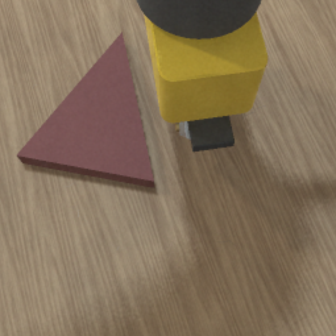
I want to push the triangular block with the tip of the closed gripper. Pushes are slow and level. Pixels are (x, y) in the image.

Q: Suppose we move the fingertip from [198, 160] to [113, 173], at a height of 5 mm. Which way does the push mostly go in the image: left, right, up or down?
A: left

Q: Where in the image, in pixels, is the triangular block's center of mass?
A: [99, 124]

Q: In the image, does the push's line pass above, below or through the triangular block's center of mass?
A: Below it

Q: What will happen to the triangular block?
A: It slides, and turns clockwise by about 30° (seen from above).
